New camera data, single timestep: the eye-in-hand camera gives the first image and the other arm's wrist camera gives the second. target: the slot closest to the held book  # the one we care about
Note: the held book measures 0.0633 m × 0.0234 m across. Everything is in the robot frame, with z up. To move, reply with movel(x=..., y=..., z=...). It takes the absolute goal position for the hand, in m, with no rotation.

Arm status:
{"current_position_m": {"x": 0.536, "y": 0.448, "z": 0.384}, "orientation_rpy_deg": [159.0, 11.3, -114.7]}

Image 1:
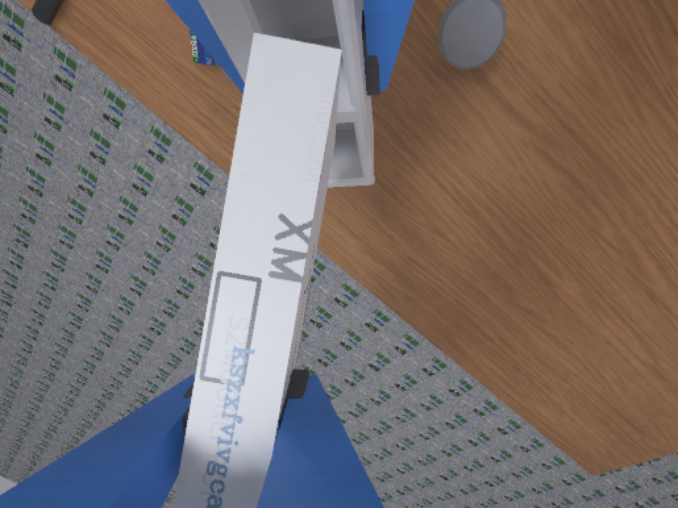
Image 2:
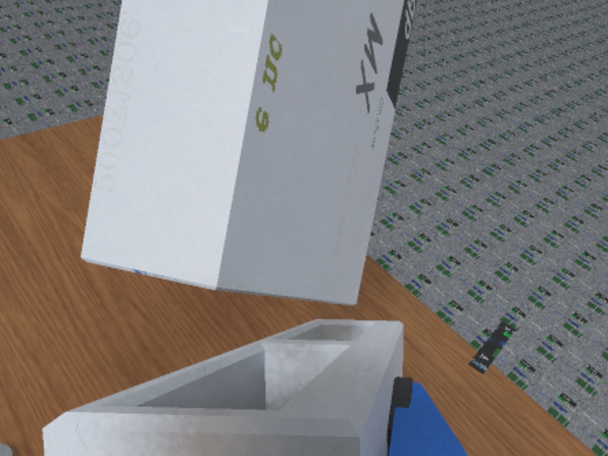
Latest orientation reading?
[159.0, 11.3, -114.7]
